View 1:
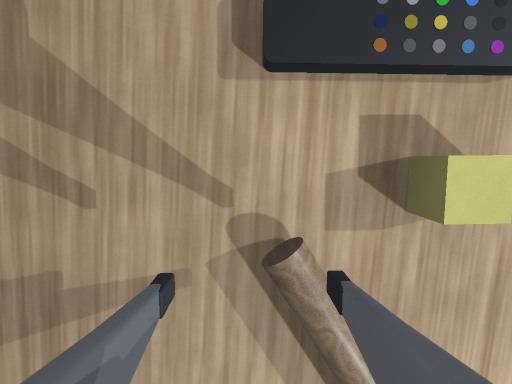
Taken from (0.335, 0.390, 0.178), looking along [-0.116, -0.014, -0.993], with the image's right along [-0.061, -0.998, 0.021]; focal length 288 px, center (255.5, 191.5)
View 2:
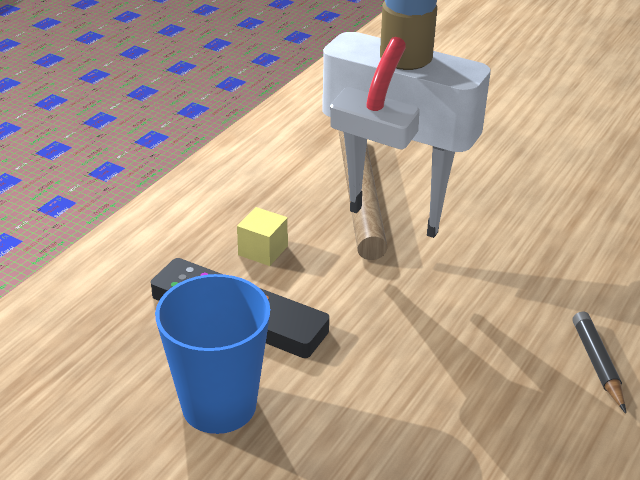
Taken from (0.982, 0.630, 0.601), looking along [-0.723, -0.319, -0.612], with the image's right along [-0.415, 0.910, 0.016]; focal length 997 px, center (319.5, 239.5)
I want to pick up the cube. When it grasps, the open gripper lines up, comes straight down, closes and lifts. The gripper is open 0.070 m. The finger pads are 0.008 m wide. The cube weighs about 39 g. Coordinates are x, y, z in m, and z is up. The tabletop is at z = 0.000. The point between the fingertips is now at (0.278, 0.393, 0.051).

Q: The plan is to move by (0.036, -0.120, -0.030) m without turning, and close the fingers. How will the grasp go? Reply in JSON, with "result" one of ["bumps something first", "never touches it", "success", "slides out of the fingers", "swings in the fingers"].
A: {"result": "success"}
